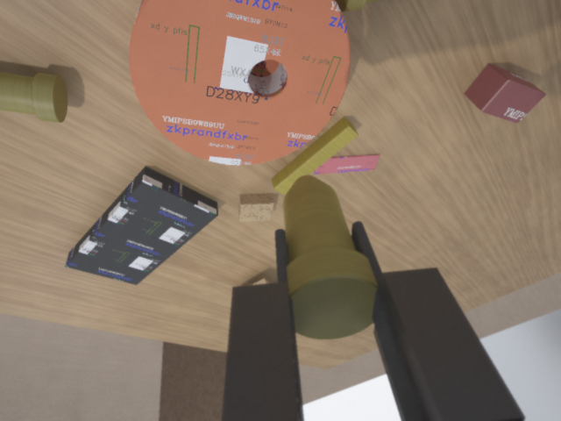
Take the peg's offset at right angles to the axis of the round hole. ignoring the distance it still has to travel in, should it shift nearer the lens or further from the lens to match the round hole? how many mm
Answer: nearer the lens, 2.6 mm

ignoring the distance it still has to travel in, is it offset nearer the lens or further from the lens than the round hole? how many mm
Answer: further from the lens, 2.6 mm

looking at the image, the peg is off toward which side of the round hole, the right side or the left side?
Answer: the right side

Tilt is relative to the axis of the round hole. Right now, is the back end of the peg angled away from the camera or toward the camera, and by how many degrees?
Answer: Toward the camera, 13.5 degrees

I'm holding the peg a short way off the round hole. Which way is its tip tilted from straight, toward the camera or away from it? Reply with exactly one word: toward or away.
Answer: away

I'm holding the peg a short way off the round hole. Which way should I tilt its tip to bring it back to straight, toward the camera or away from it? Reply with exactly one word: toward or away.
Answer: toward

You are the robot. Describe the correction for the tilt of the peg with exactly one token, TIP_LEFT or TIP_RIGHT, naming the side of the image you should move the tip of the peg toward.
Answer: TIP_LEFT
